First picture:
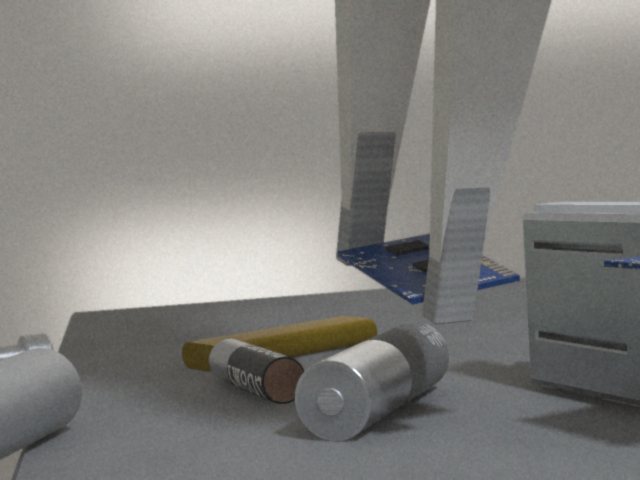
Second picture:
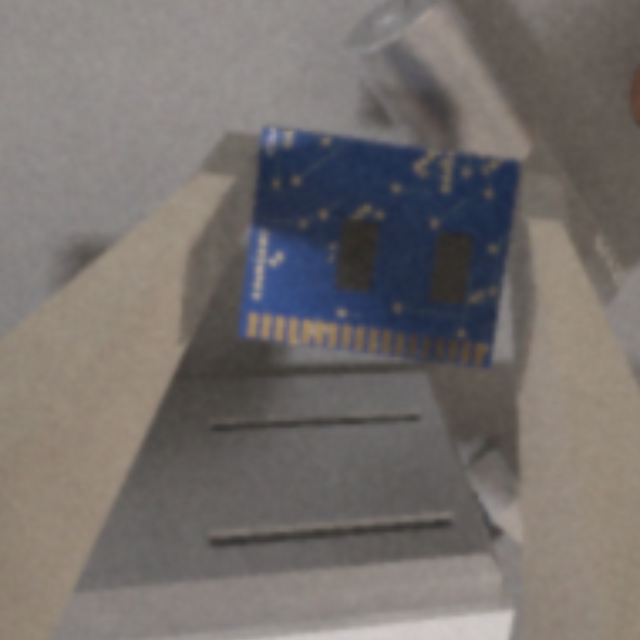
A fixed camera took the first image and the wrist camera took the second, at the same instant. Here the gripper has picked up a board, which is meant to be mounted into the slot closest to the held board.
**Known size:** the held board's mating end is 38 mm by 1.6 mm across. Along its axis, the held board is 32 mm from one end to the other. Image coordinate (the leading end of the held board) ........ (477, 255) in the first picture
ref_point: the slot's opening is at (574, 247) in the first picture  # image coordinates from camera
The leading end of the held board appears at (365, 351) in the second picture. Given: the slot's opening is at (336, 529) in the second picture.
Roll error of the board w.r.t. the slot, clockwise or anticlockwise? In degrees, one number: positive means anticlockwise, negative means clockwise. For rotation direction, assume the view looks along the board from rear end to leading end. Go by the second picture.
-16
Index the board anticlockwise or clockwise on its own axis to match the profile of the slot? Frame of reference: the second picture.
Anticlockwise
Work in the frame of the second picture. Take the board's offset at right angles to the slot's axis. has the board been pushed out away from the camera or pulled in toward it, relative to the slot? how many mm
pulled in toward the camera, 0.7 mm
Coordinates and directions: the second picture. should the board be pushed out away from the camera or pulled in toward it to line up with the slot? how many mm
pushed out away from the camera, 0.7 mm
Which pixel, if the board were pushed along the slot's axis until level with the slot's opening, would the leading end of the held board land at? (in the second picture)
(340, 532)
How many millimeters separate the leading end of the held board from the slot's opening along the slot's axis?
32.0 mm
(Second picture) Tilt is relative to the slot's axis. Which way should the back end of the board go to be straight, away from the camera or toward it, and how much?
Toward the camera, 5 degrees.
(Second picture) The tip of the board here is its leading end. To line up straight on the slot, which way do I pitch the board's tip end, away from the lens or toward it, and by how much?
Away from the lens, 5°
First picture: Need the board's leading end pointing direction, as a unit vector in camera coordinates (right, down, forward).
[0.89, -0.17, 0.43]
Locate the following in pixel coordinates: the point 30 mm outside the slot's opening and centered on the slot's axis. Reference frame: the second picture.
(358, 359)
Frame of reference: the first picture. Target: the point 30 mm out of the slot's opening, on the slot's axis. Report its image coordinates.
(485, 257)
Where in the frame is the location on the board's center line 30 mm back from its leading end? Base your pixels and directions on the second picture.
(390, 158)
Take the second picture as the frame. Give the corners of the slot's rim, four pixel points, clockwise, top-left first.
(210, 534), (451, 514), (454, 524), (210, 544)
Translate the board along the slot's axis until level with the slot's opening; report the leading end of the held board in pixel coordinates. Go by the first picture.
(573, 244)
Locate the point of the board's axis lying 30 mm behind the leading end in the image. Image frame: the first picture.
(380, 275)
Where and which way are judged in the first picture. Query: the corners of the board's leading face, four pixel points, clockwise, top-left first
(439, 231), (520, 274), (520, 280), (439, 237)
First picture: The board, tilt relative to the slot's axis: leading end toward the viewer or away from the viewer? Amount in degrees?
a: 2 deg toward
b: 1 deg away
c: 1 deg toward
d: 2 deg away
a
